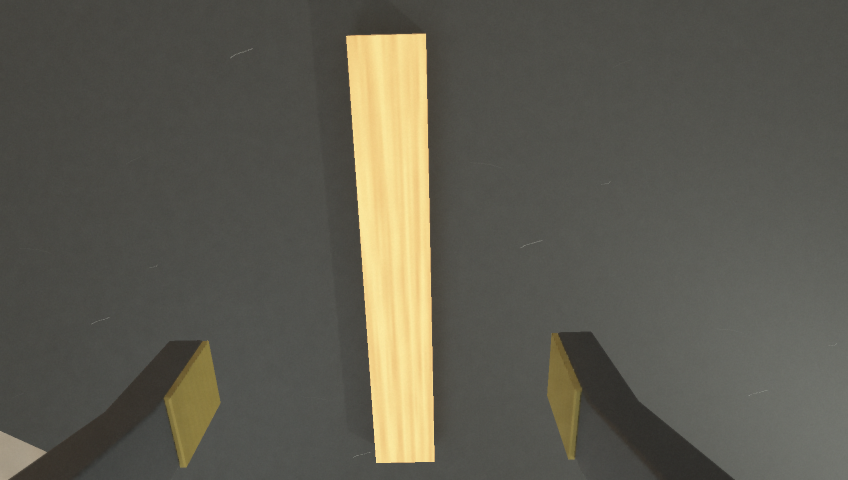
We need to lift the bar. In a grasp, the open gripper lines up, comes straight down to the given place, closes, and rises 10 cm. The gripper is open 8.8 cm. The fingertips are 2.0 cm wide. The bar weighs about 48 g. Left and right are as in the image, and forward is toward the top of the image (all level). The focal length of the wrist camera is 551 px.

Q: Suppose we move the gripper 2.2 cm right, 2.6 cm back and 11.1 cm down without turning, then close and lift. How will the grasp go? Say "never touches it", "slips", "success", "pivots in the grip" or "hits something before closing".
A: success

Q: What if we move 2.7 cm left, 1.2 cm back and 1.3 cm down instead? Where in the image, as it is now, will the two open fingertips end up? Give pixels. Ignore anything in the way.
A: (144, 381) and (443, 374)
